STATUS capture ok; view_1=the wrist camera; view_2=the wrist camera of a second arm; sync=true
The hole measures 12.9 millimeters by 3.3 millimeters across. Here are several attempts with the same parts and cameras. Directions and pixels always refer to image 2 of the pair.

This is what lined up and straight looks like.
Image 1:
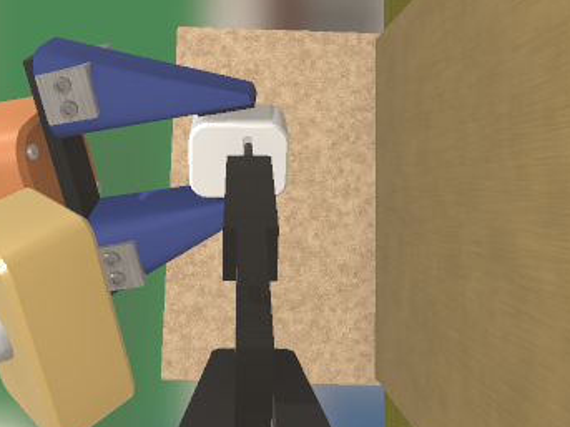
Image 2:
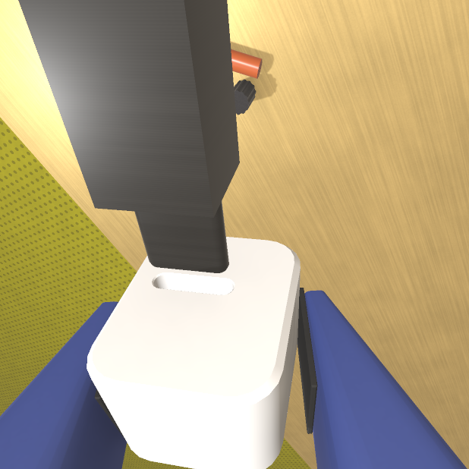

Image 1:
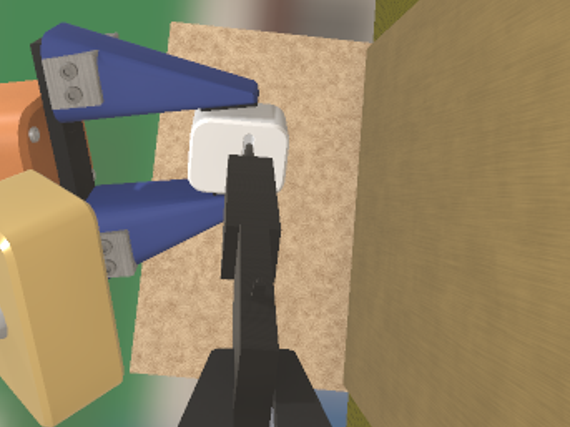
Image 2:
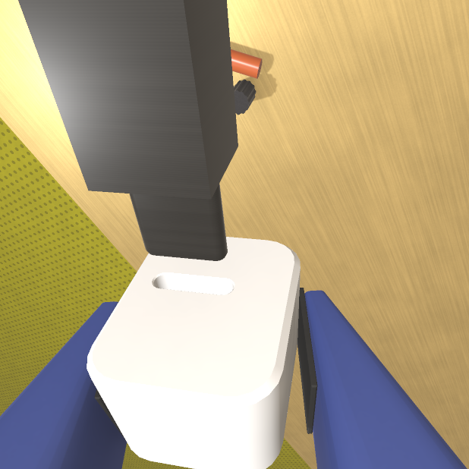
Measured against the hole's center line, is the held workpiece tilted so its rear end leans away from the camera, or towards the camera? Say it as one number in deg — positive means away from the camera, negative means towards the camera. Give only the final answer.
0.1
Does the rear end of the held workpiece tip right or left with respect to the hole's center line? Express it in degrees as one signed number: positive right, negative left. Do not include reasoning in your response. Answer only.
-0.1
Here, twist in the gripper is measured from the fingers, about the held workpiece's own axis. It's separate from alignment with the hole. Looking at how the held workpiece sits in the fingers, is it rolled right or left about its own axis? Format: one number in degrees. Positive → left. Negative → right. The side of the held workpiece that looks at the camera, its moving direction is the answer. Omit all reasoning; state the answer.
4.3
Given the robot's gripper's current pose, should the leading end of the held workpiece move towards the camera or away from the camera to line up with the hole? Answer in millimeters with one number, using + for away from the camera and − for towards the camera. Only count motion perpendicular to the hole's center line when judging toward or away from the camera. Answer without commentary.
0.0
